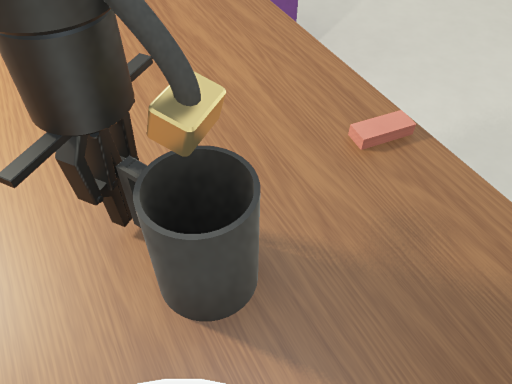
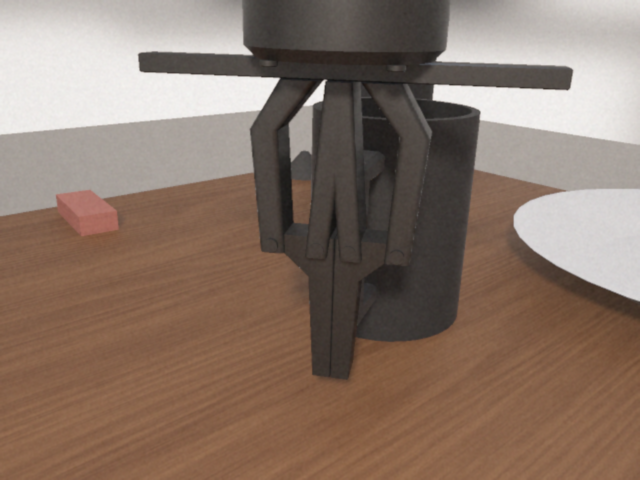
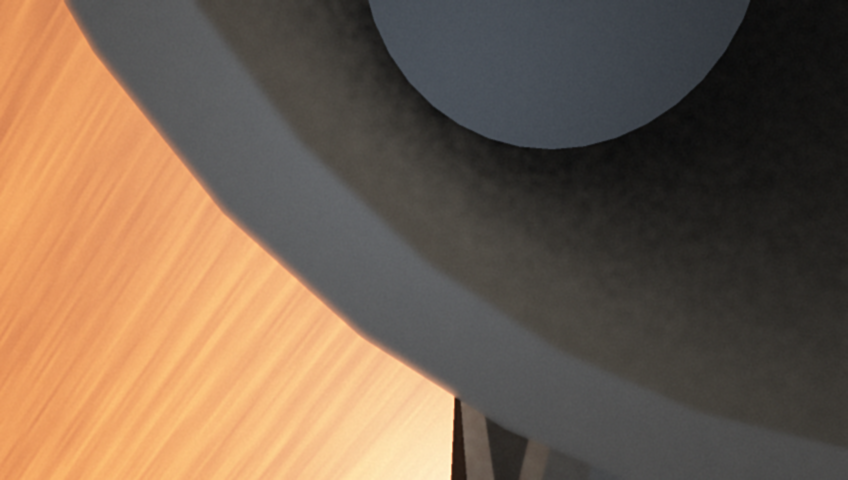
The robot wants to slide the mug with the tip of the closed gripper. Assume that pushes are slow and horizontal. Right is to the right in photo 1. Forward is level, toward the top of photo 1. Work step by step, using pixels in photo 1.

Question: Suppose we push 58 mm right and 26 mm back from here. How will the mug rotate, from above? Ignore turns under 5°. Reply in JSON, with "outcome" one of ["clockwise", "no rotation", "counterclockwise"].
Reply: Center of mass: (196, 237)
Path: (123, 218) to (196, 247)
Looking along the push, its line passes 9 mm left of the center of mass.
Pushing on the left turns it clockwise.
Answer: {"outcome": "clockwise"}
